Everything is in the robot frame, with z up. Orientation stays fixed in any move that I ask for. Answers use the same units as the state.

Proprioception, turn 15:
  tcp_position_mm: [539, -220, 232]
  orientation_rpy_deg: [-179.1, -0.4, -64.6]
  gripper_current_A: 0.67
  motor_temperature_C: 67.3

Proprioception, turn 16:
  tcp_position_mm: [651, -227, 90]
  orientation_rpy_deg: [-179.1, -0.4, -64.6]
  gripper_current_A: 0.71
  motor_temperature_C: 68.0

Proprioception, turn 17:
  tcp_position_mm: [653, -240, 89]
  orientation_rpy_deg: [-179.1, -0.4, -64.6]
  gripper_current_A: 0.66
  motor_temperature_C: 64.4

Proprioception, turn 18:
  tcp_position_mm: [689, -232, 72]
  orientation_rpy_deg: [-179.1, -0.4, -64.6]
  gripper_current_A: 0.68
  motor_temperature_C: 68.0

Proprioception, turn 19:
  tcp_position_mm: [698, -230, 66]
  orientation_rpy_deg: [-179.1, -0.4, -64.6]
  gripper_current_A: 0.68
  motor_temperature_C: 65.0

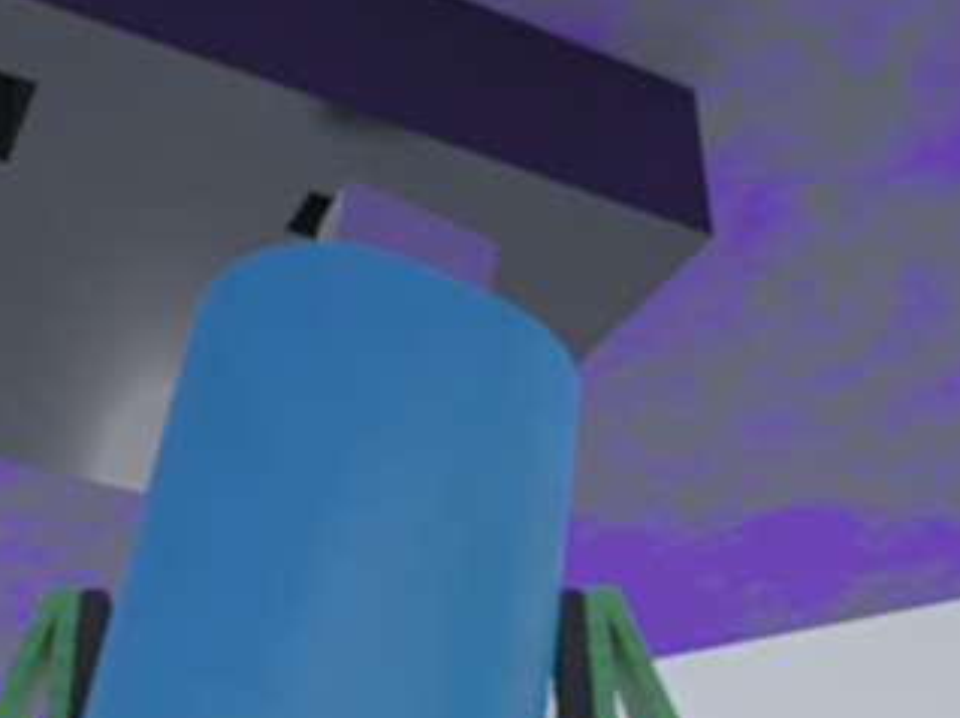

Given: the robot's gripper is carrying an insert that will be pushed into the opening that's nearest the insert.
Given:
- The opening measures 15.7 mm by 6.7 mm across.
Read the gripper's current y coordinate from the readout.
-230 mm
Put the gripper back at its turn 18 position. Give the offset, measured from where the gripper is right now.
[-9, -2, 6]
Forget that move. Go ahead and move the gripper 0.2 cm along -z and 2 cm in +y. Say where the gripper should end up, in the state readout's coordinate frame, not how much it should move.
[698, -210, 64]
